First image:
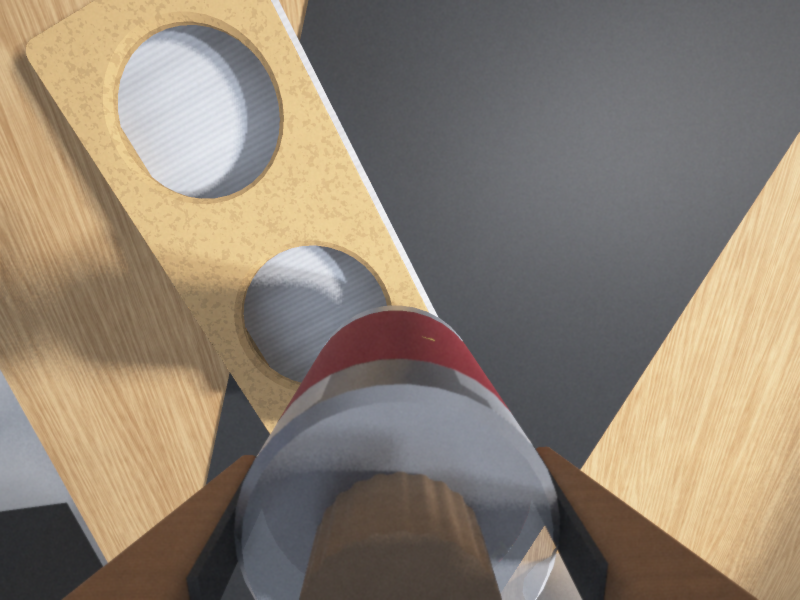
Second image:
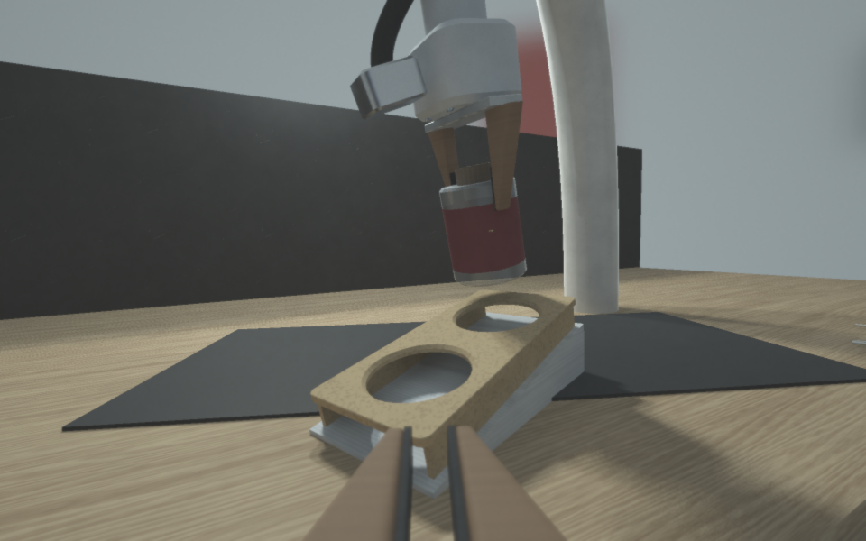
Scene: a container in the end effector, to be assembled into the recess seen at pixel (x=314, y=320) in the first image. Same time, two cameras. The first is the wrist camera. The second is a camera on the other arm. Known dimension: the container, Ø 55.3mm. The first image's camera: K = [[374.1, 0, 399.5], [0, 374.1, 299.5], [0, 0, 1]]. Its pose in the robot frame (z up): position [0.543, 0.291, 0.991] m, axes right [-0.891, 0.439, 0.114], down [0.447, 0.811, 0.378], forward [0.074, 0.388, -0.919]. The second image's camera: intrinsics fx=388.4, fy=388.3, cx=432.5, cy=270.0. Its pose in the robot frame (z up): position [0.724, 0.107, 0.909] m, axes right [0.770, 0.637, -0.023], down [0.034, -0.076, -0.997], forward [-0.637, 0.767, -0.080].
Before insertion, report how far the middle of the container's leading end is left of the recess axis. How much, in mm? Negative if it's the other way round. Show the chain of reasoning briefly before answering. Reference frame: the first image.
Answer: Leading end at [395, 381], recess at [314, 320]
Gap along the axis ≈ 17.9 mm
Pushed straight in, it lands at [394, 362]
Its miss has a component of 89.2 px right
Scale that way ≈ 2.55 px/mm
Offset = 89.2 / 2.55 = 35.0 mm
Answer: -35.0
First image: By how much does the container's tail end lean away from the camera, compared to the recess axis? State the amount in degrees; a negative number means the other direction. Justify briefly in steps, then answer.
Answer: Leading end at [395, 381]
50 mm back along its center line: [397, 468]
If it were straight, that would be at [396, 475]
The difference has a component of 6.5 px towards the camera
At about 4.07 px/mm, that's 6.5 / 4.07 = 1.6 mm
Its tail end leans asin(1.6 / 50) = 2° that way, so its leading end points away from the camera
Answer: -2
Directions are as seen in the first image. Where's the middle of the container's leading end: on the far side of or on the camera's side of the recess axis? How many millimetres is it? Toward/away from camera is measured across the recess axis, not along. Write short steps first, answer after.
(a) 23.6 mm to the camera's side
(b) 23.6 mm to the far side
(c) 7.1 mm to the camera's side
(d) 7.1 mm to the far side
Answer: The first image: leading end at [395, 381], recess at [314, 320]
The second image: leading end at [490, 275], recess at [496, 313]
Let g be the gap along the axis, d the offset away from the first image's camera, and s the offset to the right in the first image
s ≈ 35.0 mm
In the first image it looks 0.1 mm out along the axis: 0.32 g + 0.88 d - 0.34 s = 0.1
In the second image it looks 29.5 mm out along the axis: 0.93 g + 0.08 d + 0.35 s = 29.5
Solving: g = 17.9 mm, d = 7.1 mm
Answer: d
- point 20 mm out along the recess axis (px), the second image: [492, 286]
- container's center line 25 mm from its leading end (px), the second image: [485, 244]
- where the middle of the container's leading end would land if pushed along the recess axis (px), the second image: [493, 297]
